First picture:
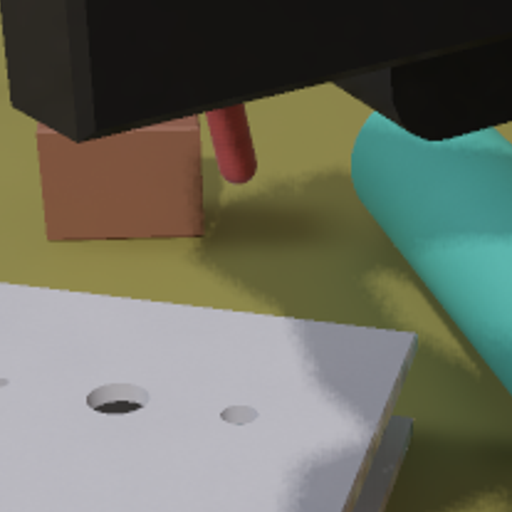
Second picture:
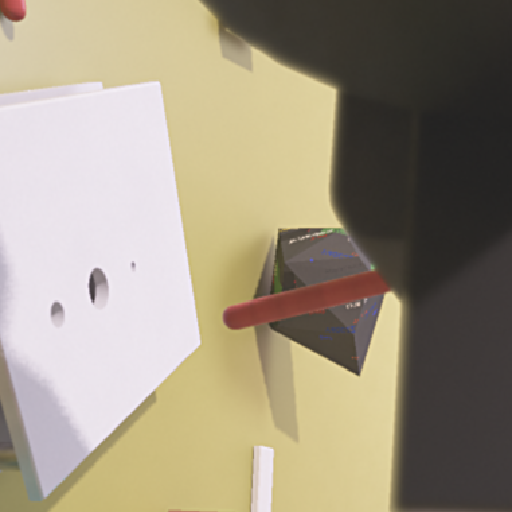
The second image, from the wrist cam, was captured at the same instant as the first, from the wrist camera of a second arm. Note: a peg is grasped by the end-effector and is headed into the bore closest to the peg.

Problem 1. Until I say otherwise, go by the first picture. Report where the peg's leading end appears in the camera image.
(241, 181)
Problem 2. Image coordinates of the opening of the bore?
(239, 414)
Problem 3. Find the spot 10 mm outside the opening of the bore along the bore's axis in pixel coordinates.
(237, 341)
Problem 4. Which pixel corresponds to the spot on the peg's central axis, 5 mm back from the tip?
(232, 141)
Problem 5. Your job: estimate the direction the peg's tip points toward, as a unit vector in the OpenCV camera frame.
[0.16, 0.68, 0.72]
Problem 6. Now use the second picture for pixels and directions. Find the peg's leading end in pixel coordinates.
(223, 320)
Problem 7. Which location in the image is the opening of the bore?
(57, 314)
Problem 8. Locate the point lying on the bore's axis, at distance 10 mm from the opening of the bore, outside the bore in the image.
(113, 315)
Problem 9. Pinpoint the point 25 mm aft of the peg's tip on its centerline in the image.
(364, 285)
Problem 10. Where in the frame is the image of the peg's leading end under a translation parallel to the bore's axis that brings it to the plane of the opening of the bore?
(55, 317)
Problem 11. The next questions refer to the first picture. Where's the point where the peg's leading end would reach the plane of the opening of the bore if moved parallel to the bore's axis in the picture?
(246, 414)
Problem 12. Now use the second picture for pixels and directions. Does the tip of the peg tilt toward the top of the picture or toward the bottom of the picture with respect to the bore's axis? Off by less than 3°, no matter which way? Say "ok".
down
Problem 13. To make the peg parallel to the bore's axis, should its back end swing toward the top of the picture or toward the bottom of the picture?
down
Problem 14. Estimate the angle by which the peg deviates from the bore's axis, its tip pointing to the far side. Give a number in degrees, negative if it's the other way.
-2.9
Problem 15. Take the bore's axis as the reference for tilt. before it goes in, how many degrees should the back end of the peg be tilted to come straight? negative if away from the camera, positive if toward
+2.9°
